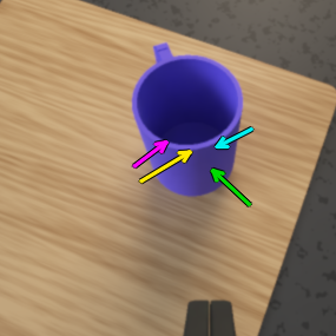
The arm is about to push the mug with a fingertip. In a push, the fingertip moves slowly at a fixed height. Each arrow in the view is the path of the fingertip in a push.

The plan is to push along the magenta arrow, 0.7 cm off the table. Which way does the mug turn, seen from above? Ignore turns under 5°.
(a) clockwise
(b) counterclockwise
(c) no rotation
a

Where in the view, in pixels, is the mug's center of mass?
[188, 131]

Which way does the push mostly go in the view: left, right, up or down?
right

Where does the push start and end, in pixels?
From [134, 166] to [166, 142]
